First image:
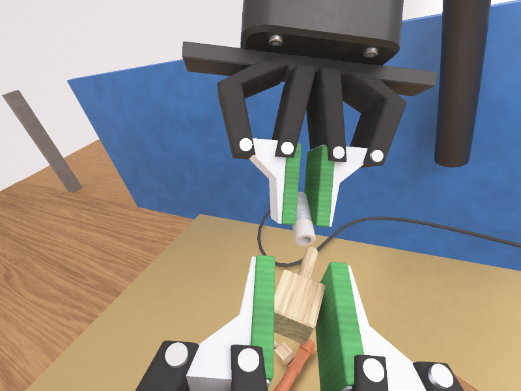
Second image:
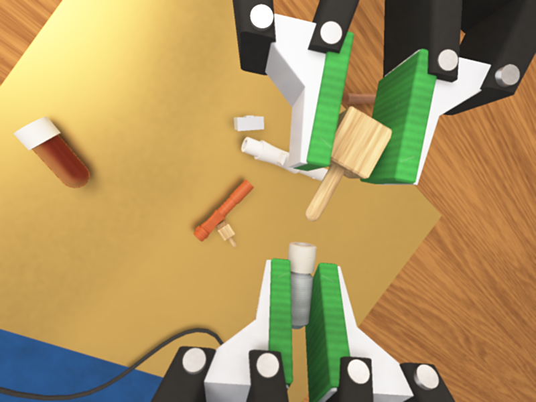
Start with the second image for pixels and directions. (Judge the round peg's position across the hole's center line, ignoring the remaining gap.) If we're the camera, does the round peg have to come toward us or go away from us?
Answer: away from us
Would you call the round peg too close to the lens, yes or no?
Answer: Yes
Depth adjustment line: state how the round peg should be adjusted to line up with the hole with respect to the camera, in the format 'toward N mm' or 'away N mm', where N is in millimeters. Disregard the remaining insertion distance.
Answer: away 6.0 mm
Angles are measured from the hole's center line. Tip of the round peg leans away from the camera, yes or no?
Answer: No
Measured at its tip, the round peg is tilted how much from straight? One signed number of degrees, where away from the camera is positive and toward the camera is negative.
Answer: -4°
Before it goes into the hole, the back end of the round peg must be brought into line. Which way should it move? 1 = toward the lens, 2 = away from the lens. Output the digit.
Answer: 1
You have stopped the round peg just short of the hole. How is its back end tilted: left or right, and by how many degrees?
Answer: Right, 23°
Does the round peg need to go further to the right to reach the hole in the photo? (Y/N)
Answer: N
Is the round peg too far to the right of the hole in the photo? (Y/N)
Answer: Y
